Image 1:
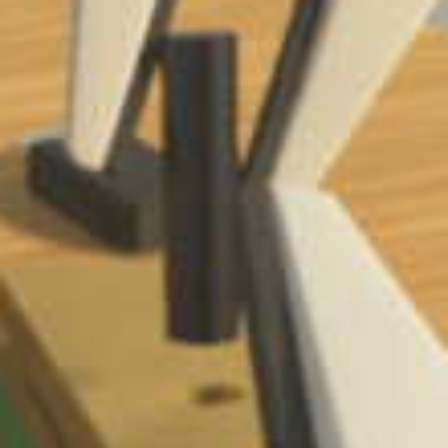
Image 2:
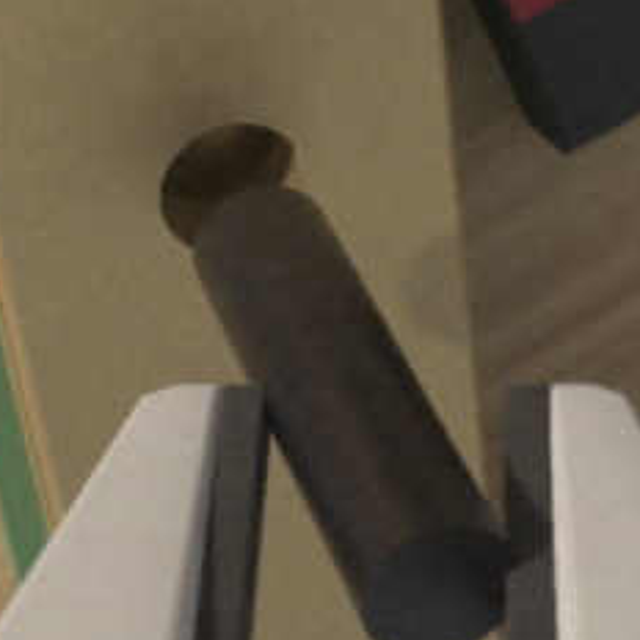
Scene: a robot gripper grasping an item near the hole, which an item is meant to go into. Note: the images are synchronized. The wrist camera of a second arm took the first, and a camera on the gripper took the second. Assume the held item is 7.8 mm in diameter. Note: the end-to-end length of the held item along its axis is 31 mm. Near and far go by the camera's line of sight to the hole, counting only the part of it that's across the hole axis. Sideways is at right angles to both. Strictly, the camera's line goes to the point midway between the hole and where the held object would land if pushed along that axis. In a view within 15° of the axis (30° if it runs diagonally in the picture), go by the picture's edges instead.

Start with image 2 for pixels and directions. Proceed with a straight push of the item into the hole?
Yes. It's lined up and straight, so slide it straight in.
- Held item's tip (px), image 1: [202, 336]
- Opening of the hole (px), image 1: [204, 394]
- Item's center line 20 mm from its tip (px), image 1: [200, 142]
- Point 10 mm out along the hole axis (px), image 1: [202, 299]
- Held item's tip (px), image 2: [262, 248]
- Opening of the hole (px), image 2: [233, 190]
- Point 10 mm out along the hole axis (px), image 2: [281, 283]
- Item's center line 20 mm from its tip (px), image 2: [371, 458]
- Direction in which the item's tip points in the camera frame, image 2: [-0.32, -0.59, 0.74]
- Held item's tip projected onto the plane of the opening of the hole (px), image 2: [234, 192]
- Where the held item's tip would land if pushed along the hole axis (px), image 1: [203, 394]
